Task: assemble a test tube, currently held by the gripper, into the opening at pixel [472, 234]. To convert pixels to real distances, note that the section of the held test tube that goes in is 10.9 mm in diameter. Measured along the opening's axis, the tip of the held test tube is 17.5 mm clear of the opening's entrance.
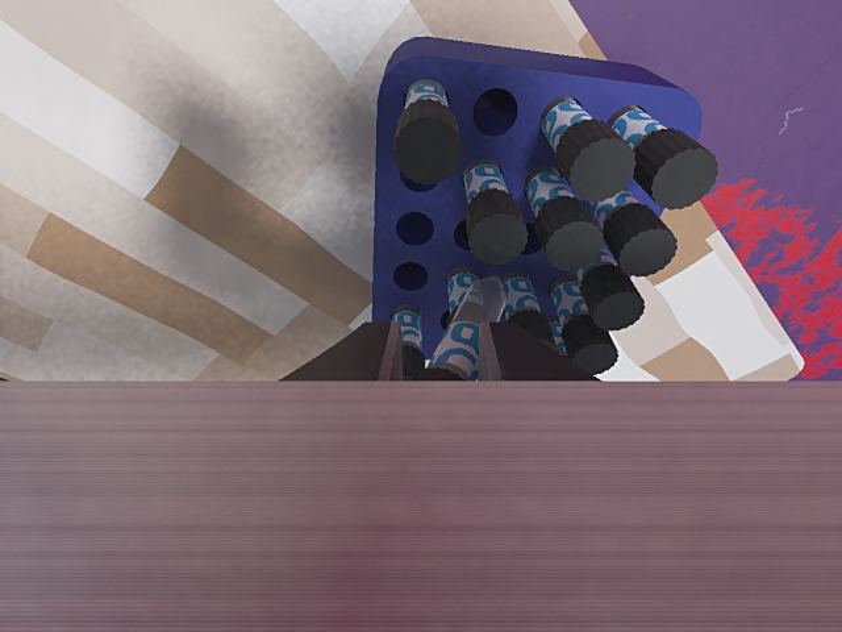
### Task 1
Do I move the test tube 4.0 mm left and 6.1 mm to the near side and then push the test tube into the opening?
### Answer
No. Swing the test tube's rear end 19° right and 10° to the far side, pivoting on its tip. Then make that move, and guide it straight in.
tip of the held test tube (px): (494, 279)
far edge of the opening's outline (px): (475, 250)
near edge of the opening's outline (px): (468, 218)
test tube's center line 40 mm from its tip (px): (455, 366)
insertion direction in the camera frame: [-0.03, -0.65, 0.76]
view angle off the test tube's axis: 32°
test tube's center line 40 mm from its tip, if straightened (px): (517, 383)
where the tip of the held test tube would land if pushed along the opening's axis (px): (487, 248)
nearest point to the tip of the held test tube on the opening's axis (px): (477, 265)
